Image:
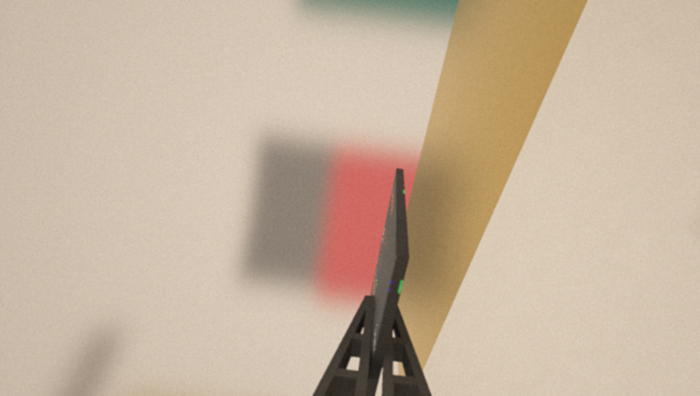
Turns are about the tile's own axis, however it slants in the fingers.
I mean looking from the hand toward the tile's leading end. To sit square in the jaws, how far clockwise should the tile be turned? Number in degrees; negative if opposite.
-7
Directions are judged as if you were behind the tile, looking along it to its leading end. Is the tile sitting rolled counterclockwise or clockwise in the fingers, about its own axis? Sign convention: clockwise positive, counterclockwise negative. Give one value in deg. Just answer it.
7
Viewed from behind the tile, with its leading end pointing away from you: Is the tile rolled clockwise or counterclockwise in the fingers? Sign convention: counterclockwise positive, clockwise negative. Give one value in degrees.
-7
